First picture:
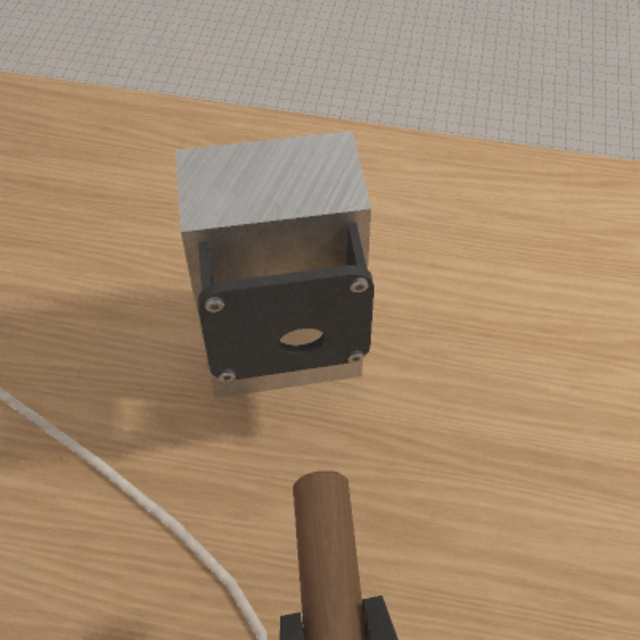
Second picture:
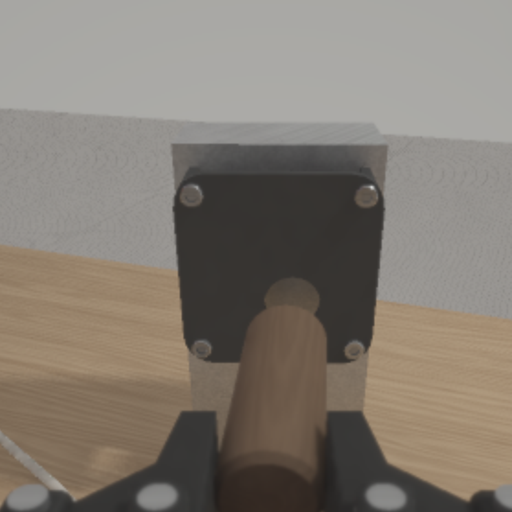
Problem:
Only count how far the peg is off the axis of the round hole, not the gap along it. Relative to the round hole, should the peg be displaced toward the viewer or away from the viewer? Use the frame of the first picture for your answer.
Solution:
Away from the viewer
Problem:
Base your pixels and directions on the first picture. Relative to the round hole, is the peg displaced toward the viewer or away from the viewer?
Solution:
Toward the viewer
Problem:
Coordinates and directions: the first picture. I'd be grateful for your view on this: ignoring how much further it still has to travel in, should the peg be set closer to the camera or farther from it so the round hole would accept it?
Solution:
farther
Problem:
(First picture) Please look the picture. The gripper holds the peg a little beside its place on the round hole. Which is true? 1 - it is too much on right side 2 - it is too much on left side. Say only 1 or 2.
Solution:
2
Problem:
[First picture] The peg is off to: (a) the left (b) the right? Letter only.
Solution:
a
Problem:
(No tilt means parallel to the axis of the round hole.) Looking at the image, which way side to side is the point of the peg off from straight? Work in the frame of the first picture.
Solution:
Right
